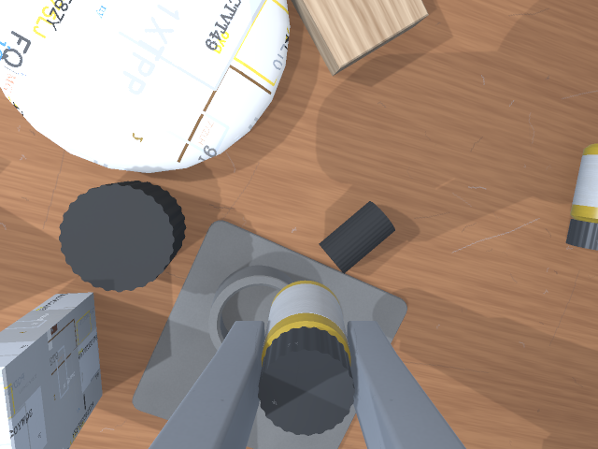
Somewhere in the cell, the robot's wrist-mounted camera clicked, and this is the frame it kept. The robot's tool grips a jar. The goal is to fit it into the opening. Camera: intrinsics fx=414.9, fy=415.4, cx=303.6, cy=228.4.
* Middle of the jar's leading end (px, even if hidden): (305,311)
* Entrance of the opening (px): (258,323)
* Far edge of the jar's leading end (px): (311,337)
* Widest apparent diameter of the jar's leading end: 58 px
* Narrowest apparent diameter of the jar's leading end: 54 px
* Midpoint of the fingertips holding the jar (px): (305,345)
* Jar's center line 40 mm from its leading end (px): (306,375)
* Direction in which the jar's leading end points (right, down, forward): [0.00, -0.22, 0.97]
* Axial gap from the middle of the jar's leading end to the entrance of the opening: 25.9 mm
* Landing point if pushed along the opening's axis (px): (296,289)

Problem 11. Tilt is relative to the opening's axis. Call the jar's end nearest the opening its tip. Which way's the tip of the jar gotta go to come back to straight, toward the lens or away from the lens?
Away

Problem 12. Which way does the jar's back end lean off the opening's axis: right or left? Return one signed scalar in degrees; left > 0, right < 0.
8.4

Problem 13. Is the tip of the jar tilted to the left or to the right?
The tip is tilted to the right.

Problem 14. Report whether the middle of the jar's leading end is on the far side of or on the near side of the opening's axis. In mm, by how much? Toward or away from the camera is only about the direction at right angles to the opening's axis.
Near side, 10.6 mm

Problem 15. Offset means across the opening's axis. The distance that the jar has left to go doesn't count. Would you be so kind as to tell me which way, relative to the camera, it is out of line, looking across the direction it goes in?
Toward the camera
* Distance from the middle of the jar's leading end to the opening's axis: 21.1 mm
